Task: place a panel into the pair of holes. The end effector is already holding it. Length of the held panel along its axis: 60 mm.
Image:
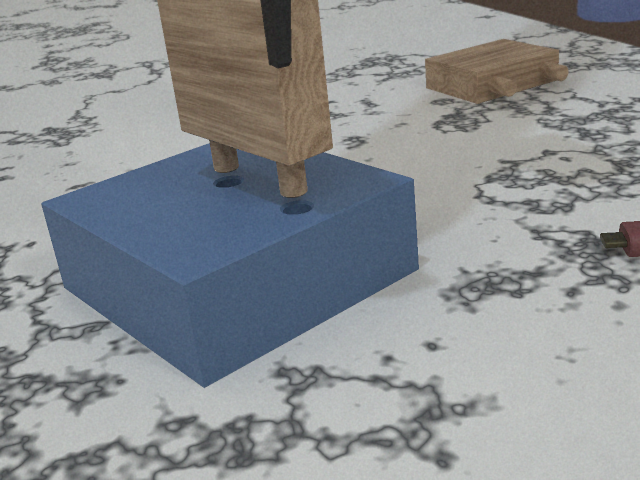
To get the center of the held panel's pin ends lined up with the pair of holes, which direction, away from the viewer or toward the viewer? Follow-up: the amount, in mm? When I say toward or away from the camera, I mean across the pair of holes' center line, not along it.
Toward, 5 mm
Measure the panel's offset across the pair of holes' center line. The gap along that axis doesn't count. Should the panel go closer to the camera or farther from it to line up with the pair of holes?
Closer
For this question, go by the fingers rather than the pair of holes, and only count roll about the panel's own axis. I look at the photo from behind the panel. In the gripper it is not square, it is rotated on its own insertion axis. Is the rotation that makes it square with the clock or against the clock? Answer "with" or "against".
with
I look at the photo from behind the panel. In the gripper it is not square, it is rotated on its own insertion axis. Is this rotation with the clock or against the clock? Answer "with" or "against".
against
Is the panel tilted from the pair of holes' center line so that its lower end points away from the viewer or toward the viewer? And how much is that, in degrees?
0 deg
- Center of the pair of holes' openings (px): [261, 193]
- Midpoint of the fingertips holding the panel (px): [239, 45]
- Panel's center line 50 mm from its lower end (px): [235, 24]
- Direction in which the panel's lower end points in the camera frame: [0.10, 0.89, 0.43]
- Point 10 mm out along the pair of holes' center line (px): [256, 164]
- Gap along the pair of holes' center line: 3 mm
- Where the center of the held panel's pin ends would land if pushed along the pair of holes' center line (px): [260, 188]
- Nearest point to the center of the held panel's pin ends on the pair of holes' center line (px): [259, 185]
